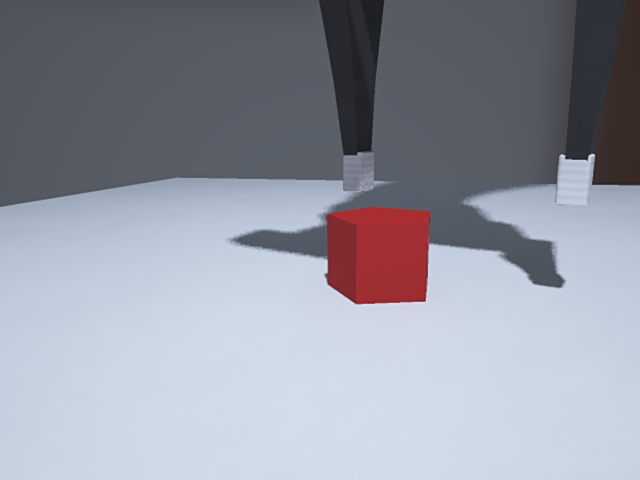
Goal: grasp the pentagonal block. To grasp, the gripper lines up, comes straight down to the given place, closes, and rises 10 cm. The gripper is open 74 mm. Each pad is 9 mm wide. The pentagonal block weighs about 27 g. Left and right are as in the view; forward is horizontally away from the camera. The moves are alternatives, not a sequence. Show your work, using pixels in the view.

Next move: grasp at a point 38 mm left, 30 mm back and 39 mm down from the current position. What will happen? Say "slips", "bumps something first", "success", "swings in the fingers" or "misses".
Open fingertips: [277, 300] and [467, 343]
Their height above the table: -5 mm
Way in: a finger hits the table at [269, 281].
Answer: bumps something first

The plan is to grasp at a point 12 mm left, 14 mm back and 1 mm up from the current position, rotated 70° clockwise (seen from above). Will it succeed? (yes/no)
Open fingertips: [425, 215] and [431, 187]
Their height above the table: 35 mm
Way in: clear.
Between the pads: nothing. They close 7 mm short of it.
Answer: no
